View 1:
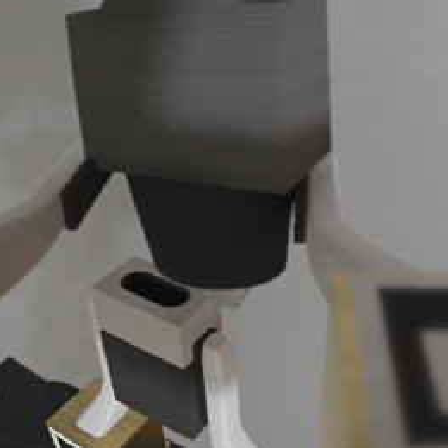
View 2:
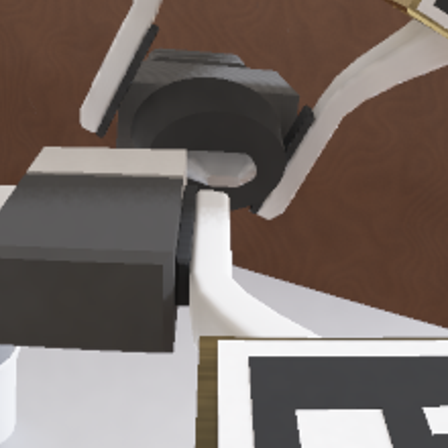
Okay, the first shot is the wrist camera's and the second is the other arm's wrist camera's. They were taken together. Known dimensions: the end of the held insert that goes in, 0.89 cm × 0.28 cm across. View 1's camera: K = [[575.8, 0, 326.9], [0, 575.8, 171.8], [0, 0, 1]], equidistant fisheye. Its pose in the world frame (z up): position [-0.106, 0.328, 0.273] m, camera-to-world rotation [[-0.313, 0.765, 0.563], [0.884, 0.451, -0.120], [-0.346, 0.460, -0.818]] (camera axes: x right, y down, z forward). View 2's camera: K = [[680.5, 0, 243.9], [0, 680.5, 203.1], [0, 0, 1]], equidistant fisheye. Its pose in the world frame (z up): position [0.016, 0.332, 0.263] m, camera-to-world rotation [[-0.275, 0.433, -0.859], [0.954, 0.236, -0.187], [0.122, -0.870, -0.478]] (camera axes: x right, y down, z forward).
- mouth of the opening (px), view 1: [154, 288]
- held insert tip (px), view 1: [224, 304]
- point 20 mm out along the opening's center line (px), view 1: [141, 154]
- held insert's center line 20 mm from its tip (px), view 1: [206, 153]
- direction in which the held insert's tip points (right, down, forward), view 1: [0.03, 0.93, 0.36]
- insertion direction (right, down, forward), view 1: [-0.07, 0.90, 0.42]
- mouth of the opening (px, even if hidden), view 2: [115, 189]
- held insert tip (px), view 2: [223, 181]
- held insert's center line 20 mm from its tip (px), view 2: [206, 131]
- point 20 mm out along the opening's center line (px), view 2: [136, 133]
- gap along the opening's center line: 2.5 mm
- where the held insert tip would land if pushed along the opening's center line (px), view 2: [223, 189]
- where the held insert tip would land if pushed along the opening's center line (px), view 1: [225, 319]
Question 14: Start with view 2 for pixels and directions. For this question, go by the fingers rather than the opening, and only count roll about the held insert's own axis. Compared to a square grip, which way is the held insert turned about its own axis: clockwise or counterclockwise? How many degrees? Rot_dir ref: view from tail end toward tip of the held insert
22.4° clockwise
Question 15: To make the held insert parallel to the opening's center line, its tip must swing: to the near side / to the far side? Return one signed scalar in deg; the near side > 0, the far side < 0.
-2.4
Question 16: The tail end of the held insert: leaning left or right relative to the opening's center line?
left
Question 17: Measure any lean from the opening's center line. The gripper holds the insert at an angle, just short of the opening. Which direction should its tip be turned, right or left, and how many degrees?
Left, 6.4 degrees
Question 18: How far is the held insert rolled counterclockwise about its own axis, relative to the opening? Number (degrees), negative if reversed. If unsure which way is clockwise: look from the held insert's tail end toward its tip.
4.3
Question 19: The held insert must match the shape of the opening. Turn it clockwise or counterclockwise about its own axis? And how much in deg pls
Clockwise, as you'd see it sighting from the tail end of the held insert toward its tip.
4.3° clockwise
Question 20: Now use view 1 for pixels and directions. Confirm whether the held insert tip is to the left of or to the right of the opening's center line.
right
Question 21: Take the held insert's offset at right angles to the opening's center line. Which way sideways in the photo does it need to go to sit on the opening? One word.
left
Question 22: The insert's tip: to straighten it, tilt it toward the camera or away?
Away, by 5.2°.
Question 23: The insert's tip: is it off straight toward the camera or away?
Toward, by 5.2°.
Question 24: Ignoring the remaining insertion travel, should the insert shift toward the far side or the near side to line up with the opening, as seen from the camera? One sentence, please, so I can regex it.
It should shift toward the far side.
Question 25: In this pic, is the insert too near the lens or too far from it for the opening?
Too near
